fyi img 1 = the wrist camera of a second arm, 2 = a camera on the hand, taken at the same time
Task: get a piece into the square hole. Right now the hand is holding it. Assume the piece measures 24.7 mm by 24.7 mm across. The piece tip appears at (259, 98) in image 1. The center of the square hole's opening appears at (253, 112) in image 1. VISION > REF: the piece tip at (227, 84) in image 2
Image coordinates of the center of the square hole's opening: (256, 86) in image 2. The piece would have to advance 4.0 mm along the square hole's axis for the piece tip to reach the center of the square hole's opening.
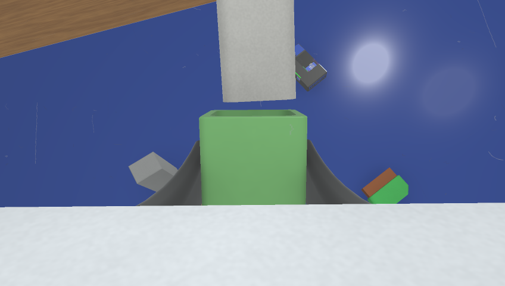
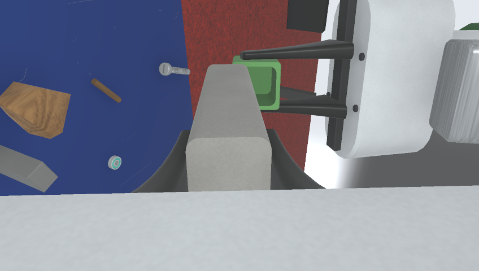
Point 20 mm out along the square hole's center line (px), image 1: (252, 46)
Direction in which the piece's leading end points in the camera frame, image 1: [0.05, 0.98, 0.21]
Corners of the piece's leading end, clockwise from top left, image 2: (206, 64), (248, 64), (247, 103), (208, 104)
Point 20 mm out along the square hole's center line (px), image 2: (257, 93)
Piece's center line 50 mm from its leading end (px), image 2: (228, 109)
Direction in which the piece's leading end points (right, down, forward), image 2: [-0.04, -0.39, 0.92]
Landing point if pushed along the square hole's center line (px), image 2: (228, 83)
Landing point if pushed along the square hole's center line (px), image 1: (259, 109)
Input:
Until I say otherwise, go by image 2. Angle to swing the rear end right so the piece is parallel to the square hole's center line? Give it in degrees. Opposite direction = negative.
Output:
-2
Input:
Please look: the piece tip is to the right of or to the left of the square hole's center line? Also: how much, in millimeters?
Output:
Left, 18 mm
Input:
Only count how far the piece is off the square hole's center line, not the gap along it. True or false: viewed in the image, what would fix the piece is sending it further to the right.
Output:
True
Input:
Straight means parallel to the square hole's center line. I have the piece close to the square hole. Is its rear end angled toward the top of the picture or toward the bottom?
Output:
Bottom
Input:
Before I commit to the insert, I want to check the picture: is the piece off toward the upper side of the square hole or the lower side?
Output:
It's off toward the upper side in the picture.
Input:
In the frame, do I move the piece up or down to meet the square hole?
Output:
down
